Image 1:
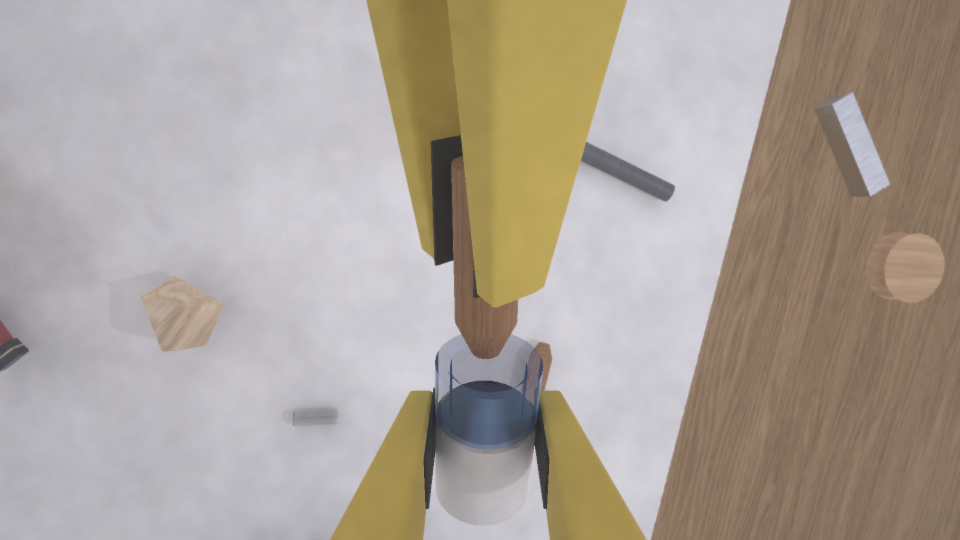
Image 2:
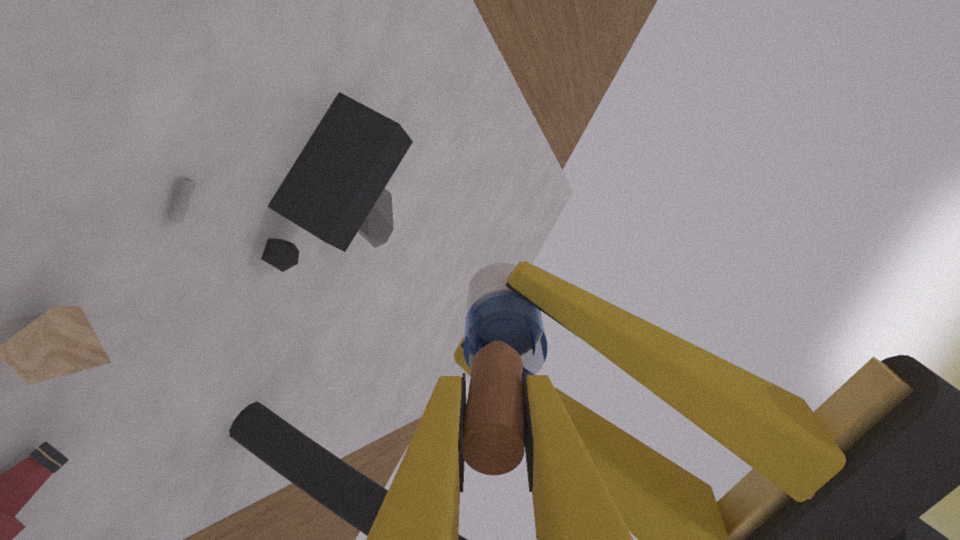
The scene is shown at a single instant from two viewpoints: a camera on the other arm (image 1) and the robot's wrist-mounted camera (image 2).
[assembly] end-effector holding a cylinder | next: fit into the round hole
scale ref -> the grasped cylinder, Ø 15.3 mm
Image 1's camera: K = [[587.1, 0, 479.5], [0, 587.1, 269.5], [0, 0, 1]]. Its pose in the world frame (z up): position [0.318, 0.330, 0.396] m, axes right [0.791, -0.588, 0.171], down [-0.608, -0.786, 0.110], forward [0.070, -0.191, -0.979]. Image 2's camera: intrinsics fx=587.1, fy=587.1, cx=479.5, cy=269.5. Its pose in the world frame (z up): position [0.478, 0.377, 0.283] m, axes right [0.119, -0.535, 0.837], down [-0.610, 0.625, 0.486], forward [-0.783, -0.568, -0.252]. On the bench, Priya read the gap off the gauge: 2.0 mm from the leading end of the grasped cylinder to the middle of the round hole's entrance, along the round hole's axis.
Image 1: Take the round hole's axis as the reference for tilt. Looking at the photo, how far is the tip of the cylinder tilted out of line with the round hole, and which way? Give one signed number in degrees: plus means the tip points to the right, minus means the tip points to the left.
2°
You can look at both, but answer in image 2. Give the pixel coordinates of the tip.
[498, 351]
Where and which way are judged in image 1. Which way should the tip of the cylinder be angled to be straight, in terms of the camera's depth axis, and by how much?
Away from the camera, 2°
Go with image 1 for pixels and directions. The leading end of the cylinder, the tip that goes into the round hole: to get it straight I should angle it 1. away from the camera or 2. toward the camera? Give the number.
1
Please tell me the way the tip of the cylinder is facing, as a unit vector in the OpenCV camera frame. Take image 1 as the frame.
[0.00, 0.88, 0.47]
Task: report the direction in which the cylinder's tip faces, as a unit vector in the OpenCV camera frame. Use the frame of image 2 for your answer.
[0.06, -0.36, 0.93]
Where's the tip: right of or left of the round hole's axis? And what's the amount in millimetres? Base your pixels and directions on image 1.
1.0 mm left
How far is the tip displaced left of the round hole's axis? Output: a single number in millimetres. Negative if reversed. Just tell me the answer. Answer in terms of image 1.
1.0
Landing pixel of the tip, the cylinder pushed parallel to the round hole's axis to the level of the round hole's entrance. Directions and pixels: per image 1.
[485, 356]
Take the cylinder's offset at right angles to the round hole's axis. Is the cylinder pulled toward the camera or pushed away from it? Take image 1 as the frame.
pushed
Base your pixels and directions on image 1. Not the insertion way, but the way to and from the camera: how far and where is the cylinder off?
2.1 mm too far from the camera
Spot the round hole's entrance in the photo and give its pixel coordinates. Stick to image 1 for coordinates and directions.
[489, 362]
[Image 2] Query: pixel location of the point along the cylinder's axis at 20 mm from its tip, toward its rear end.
[496, 385]
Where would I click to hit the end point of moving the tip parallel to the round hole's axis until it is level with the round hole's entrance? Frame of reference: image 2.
[498, 348]
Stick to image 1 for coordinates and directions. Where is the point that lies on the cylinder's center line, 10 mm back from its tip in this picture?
[486, 316]
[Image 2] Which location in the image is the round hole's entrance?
[505, 349]
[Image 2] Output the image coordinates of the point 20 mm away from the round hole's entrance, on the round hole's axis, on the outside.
[507, 382]
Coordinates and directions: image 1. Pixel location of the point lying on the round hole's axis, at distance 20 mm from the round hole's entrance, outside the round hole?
[493, 294]
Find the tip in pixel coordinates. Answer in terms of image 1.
[485, 350]
